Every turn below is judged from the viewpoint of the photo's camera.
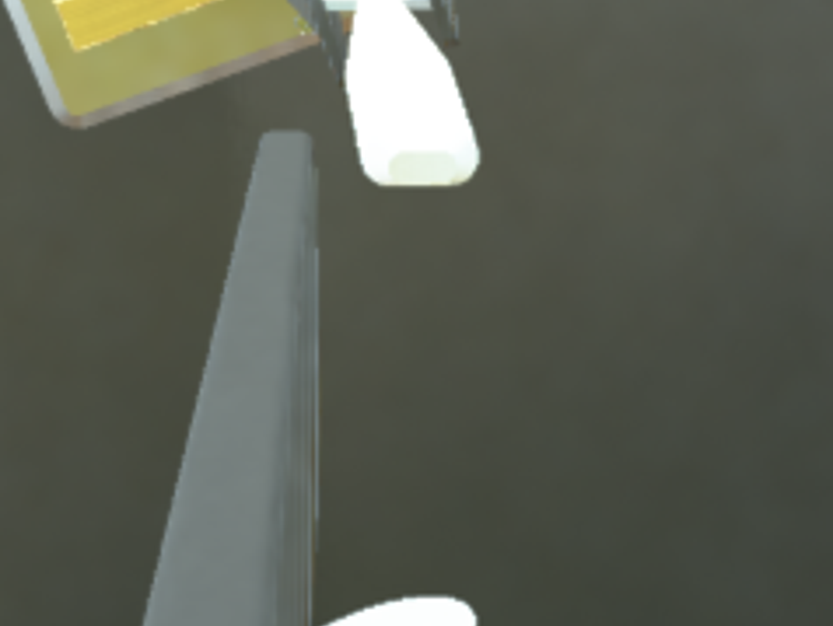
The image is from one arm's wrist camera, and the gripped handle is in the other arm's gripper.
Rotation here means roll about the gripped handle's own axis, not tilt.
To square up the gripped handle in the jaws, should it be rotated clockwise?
No
